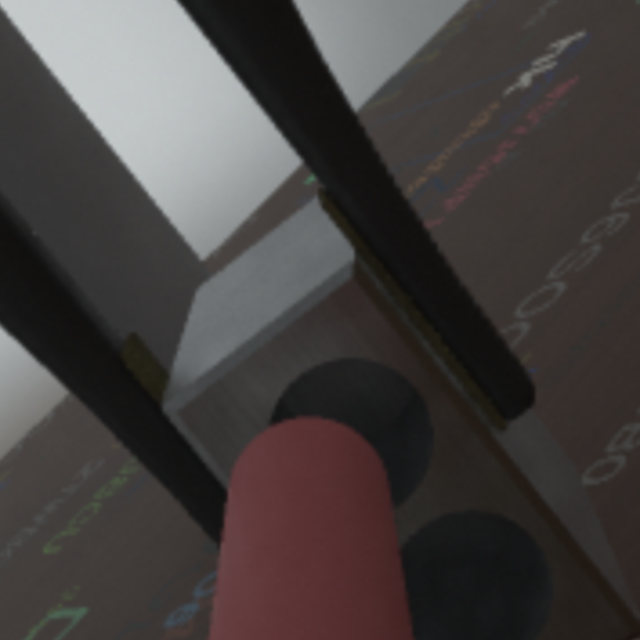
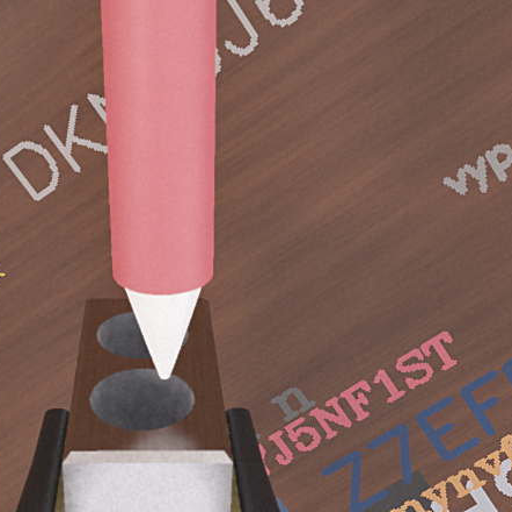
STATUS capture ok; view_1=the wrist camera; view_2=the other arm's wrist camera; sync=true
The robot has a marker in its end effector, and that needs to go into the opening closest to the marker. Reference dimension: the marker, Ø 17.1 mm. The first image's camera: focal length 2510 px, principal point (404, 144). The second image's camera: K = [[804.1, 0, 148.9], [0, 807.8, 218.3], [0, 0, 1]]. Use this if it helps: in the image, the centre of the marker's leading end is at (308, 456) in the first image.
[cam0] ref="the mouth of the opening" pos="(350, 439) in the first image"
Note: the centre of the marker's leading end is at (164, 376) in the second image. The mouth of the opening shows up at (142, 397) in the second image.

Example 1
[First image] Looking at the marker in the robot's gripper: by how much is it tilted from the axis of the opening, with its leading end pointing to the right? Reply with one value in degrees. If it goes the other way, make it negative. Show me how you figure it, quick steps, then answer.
Leading end at (308, 456)
50 mm back along its center line: (309, 564)
If it were straight, that would be at (305, 575)
The difference has a component of 4.5 px to the right
At about 10.58 px/mm, that's 4.5 / 10.58 = 0.4 mm
Its tail end leans asin(0.4 / 50) = 0° that way
Answer: 0
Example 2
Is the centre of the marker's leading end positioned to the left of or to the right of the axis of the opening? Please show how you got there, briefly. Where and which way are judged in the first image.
Leading end at (308, 456), opening at (350, 439)
Gap along the axis ≈ 6.5 mm
Pushed straight in, it lands at (308, 443)
Its miss has a component of 42.2 px to the left
Scale that way ≈ 8.55 px/mm
Offset = 42.2 / 8.55 = 4.9 mm
Answer: Left
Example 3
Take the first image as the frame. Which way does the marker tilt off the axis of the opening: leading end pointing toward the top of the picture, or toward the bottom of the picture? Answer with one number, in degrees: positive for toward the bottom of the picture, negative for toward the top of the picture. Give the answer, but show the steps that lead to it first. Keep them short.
Leading end at (308, 456)
50 mm back along its center line: (309, 564)
If it were straight, that would be at (305, 575)
The difference has a component of 11.2 px toward the top of the picture
At about 10.34 px/mm, that's 11.2 / 10.34 = 1.1 mm
Its tail end leans asin(1.1 / 50) = 1° that way, so its leading end points toward the bottom of the picture
Answer: 1
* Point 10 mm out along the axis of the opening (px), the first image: (351, 459)
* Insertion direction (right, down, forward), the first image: [-0.03, -0.10, 0.99]
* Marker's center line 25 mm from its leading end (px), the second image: (162, 251)
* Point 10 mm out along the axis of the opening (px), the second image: (141, 351)
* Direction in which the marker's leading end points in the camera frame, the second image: [0.02, 0.92, 0.40]
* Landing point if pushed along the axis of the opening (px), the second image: (164, 406)
